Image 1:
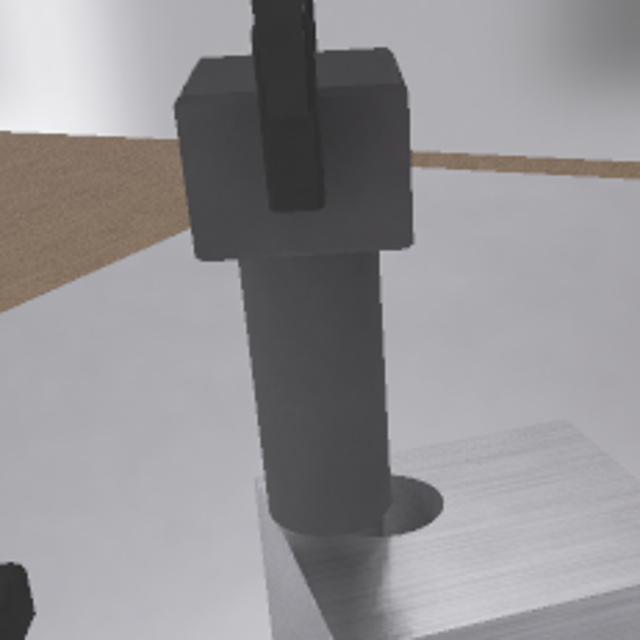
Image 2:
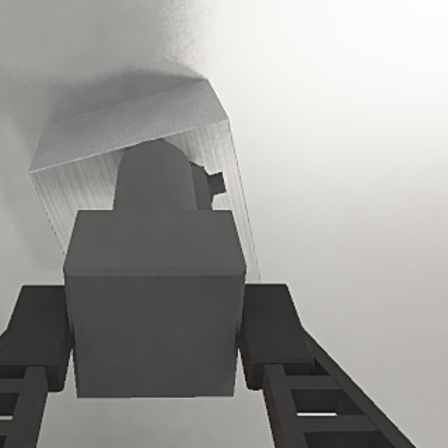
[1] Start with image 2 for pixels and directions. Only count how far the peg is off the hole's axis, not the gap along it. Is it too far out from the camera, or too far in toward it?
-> Too far in toward the camera, 10.0 mm.
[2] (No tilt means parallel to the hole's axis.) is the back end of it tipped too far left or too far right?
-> left
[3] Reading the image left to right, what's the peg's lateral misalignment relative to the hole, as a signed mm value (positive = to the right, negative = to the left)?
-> -5.6 mm
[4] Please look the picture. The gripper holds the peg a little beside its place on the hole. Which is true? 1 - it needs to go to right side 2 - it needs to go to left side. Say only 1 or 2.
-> 1
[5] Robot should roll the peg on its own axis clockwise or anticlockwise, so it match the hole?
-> anticlockwise
